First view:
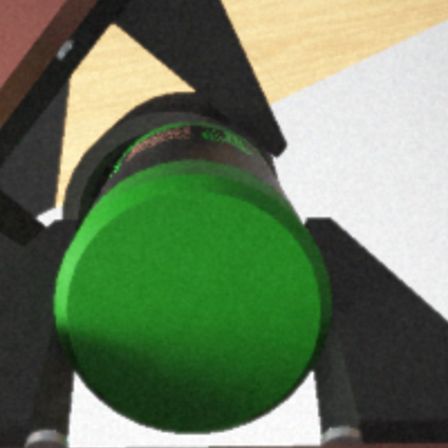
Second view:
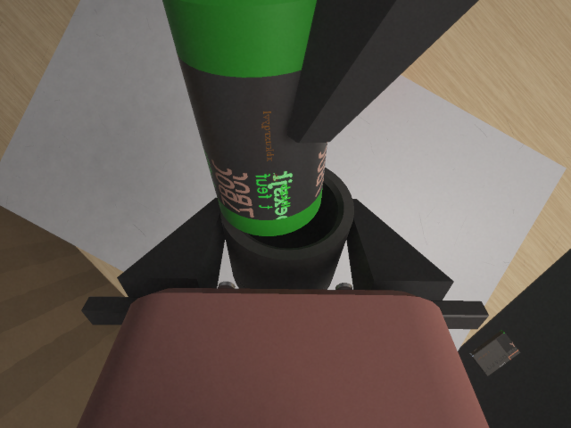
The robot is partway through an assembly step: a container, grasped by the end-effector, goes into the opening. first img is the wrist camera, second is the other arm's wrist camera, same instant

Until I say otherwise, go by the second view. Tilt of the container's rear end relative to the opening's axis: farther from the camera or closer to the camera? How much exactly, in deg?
1 degree farther
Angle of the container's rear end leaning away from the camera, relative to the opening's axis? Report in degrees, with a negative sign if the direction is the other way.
1
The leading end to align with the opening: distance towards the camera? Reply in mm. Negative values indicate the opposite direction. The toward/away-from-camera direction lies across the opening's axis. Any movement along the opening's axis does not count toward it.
0
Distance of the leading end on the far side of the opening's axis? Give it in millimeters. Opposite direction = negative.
0
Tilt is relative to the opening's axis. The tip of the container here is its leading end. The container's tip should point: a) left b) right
a
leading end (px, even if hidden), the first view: (192, 207)
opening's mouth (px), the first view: (173, 225)
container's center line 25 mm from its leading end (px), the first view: (192, 232)
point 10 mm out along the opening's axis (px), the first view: (170, 237)
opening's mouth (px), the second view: (287, 201)
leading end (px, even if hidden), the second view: (270, 198)
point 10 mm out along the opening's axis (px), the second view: (288, 184)
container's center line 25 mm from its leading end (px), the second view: (266, 148)
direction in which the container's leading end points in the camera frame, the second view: [0.02, 0.64, 0.77]
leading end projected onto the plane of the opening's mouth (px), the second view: (270, 200)
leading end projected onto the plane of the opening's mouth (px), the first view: (192, 205)
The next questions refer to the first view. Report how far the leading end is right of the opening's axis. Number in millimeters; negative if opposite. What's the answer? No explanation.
5
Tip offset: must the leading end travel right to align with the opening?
no
